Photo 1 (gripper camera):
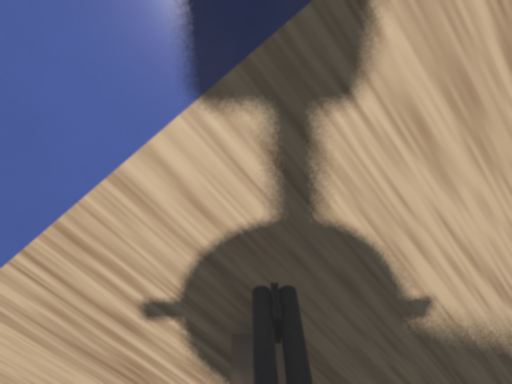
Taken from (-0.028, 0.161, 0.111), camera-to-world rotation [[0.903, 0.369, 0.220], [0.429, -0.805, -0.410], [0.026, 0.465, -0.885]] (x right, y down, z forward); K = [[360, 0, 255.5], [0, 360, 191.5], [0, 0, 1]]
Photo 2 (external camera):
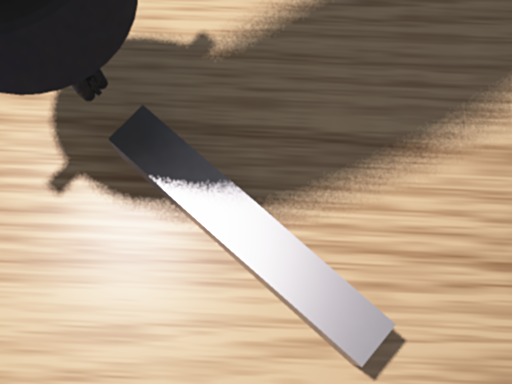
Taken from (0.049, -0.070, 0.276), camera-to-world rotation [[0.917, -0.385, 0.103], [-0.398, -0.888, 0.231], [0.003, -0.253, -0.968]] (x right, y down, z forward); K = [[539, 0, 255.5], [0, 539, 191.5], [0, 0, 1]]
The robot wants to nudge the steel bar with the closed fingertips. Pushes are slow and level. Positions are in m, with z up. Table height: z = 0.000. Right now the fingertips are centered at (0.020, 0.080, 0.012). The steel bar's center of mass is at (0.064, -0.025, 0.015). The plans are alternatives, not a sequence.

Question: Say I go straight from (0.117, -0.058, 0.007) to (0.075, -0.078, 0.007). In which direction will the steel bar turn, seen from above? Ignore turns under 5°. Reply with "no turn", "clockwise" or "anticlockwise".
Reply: clockwise

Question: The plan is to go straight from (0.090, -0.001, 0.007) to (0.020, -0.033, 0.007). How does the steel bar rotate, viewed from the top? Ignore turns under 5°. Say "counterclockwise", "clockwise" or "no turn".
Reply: counterclockwise

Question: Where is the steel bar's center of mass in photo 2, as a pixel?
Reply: (246, 233)
